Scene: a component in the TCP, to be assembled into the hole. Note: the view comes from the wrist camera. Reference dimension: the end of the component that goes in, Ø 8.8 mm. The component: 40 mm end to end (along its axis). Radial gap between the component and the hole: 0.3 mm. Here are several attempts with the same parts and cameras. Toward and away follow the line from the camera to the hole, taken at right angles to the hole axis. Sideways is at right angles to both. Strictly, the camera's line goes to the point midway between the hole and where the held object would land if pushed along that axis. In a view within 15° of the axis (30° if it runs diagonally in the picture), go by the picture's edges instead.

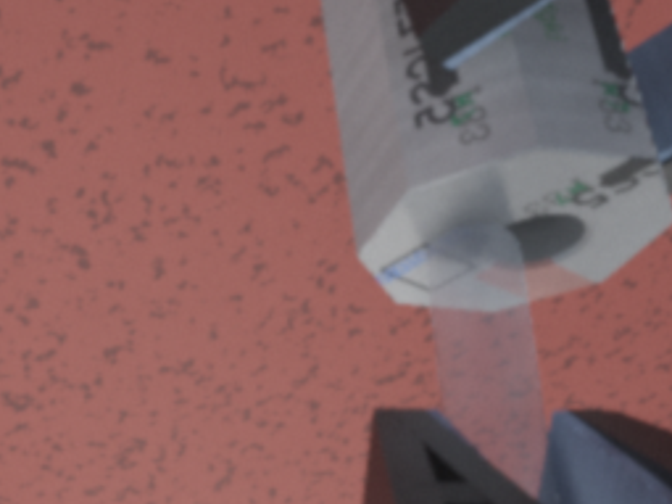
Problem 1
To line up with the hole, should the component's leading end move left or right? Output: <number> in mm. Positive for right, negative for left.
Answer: 5.9
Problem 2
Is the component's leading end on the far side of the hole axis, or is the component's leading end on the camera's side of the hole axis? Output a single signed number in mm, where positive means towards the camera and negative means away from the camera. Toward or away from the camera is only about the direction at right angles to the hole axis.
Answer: 3.0
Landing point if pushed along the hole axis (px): (470,242)

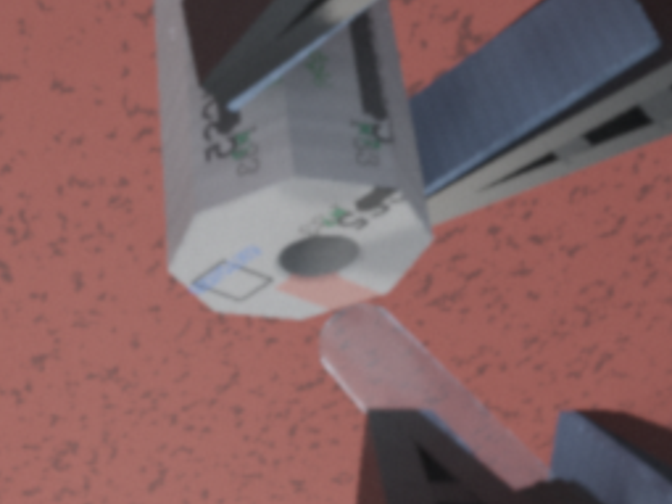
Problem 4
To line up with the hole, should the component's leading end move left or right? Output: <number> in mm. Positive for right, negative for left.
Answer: -2.6
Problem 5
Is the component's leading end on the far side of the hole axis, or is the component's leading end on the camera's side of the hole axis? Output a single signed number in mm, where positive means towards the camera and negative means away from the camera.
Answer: 1.1
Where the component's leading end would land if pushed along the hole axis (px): (341,251)

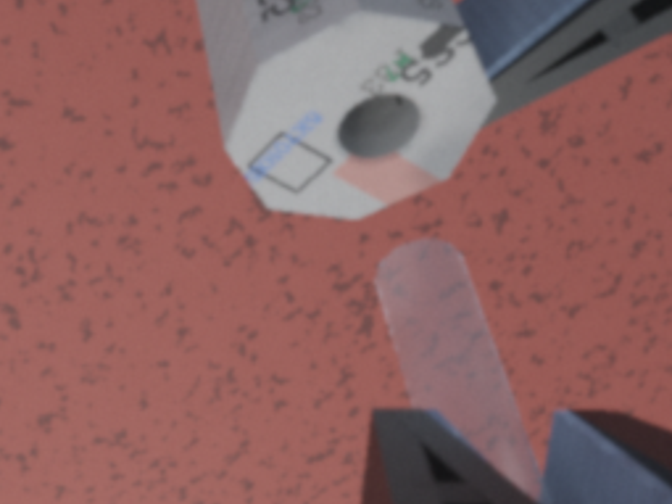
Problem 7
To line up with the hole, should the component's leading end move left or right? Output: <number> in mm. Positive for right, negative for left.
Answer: 0.7
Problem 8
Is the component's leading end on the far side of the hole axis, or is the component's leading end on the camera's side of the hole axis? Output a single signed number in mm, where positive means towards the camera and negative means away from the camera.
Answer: -1.4
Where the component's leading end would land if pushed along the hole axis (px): (376,140)

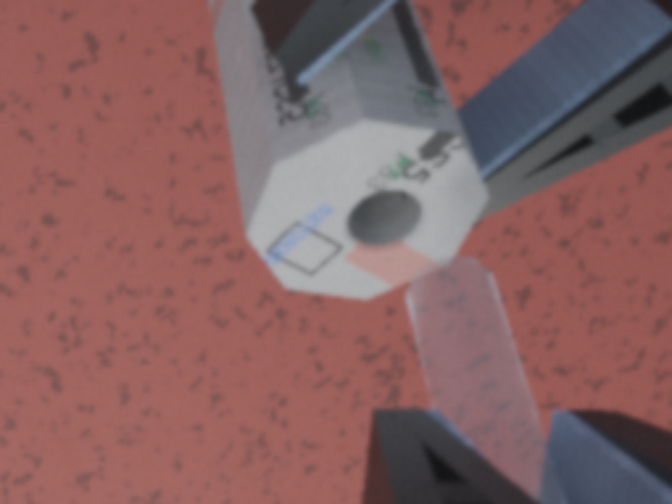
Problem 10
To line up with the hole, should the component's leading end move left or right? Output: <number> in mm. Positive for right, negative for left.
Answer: -4.5
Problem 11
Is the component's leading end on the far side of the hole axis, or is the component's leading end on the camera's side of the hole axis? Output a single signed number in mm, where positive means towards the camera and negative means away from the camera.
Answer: 9.4
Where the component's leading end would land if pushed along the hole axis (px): (405,154)

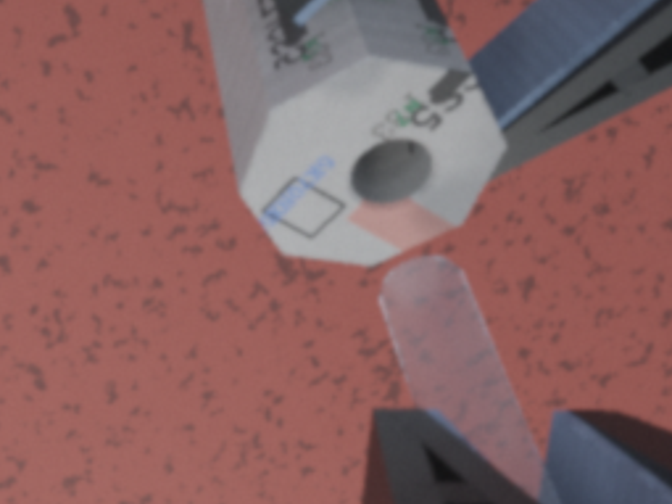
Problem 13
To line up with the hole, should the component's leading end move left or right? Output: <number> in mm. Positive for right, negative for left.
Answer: 0.9
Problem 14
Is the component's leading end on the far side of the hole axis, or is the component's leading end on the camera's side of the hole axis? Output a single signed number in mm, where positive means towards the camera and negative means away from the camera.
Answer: -1.3
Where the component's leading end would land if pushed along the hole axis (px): (386,185)

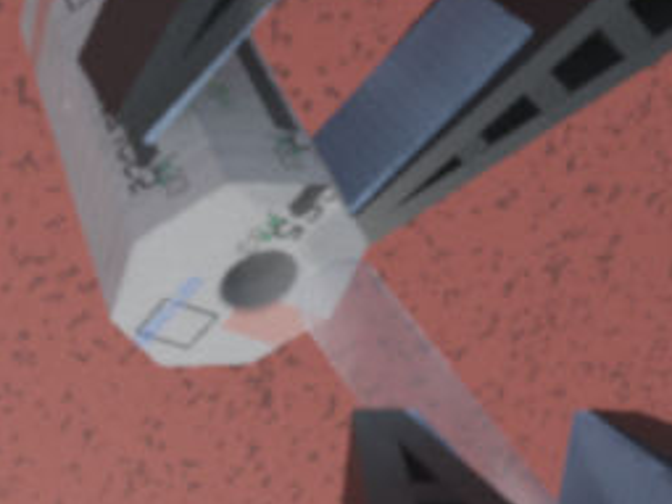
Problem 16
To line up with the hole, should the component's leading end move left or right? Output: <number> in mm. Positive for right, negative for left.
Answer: -6.6
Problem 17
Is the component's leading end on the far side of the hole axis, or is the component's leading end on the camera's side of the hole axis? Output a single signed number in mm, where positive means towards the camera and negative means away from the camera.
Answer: 4.5
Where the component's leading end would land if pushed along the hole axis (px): (304,233)

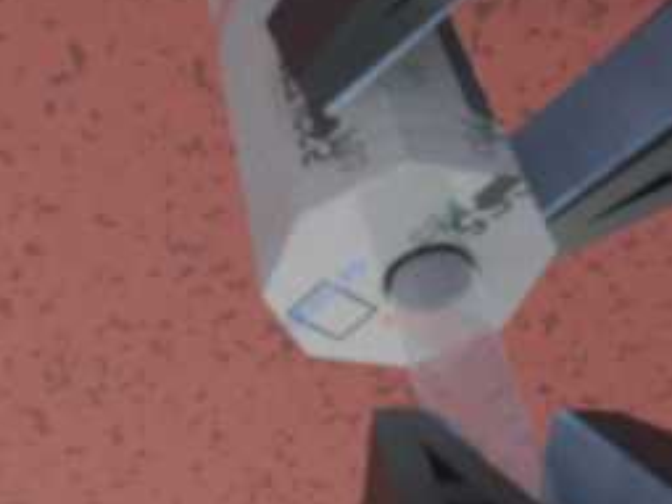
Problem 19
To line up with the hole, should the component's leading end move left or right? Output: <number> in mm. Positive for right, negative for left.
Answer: 0.0
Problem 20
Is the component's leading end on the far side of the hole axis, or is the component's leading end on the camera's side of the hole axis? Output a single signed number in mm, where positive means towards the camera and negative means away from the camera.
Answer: 0.0
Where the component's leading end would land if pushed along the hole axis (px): (429,279)

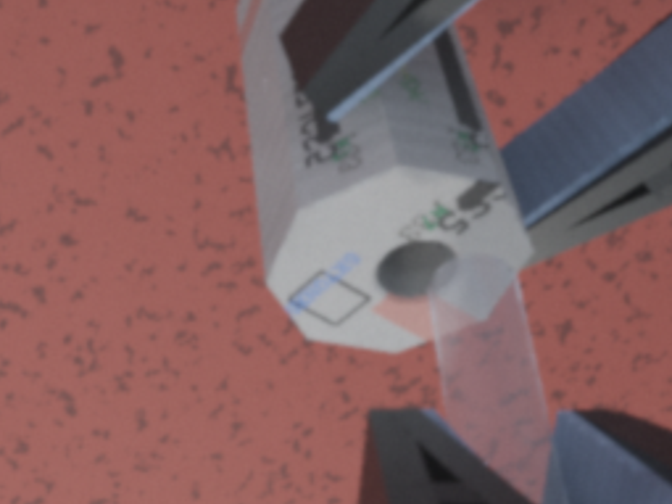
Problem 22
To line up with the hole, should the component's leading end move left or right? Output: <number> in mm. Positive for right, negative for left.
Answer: -5.2
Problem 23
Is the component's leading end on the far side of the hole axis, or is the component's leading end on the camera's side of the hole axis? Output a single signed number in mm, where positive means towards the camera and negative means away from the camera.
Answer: 6.4
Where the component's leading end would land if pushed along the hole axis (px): (454,220)
